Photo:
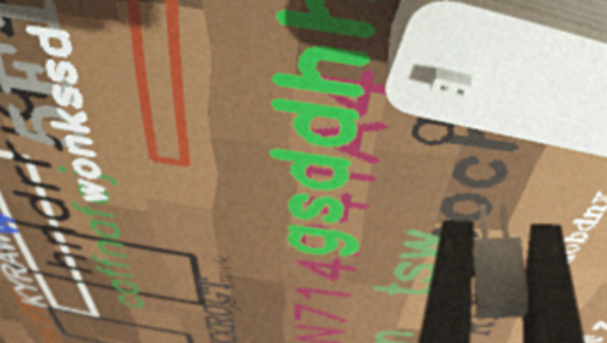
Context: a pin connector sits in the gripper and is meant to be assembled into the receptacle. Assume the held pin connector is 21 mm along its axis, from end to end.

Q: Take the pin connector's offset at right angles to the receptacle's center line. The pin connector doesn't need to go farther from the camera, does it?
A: No, it doesn't.
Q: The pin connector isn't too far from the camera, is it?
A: Yes, it is.
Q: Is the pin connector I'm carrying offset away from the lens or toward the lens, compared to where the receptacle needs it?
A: It's offset away from the lens.
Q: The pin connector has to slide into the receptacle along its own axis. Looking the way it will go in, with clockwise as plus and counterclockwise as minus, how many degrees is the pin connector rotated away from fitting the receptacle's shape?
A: -19°
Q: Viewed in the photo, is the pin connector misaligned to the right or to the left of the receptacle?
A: Right
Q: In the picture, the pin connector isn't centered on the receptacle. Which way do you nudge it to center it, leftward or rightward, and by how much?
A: Leftward, 6 mm
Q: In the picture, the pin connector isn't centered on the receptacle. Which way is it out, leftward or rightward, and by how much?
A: Rightward, 6 mm
